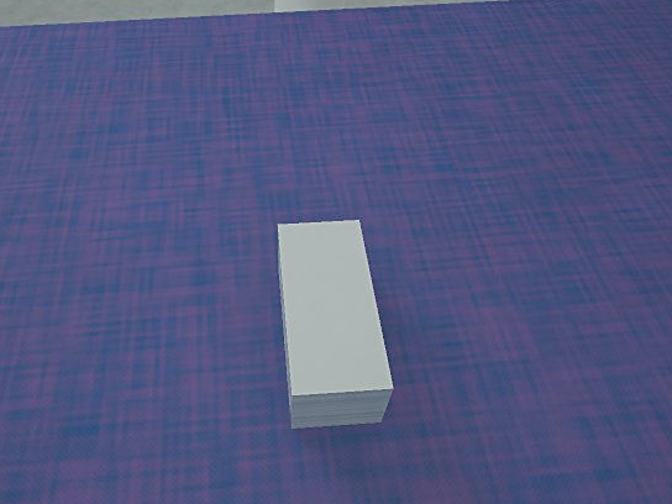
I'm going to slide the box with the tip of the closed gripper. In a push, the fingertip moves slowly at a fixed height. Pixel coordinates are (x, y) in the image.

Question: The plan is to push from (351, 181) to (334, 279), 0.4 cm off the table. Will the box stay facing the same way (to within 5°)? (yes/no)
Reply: yes

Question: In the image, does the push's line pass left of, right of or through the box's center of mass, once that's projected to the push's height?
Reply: Through it

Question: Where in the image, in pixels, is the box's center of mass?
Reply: (326, 319)

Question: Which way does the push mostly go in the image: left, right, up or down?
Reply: down
